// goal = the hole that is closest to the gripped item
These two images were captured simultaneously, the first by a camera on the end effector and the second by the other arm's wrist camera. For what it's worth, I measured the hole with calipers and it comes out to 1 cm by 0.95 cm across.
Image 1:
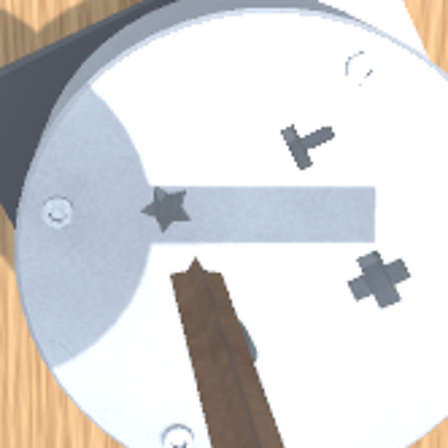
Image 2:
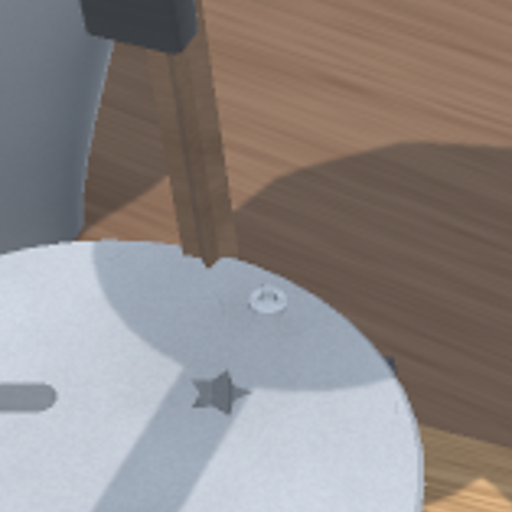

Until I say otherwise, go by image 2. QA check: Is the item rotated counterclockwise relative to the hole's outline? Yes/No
No
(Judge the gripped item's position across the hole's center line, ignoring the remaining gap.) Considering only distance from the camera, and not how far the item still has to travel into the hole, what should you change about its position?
Move it farther from the camera
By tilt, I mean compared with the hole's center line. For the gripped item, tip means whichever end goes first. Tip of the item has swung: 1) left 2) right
2
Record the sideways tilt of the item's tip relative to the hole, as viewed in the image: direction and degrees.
Right, 6°
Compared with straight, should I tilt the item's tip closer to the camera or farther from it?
Closer to the camera.
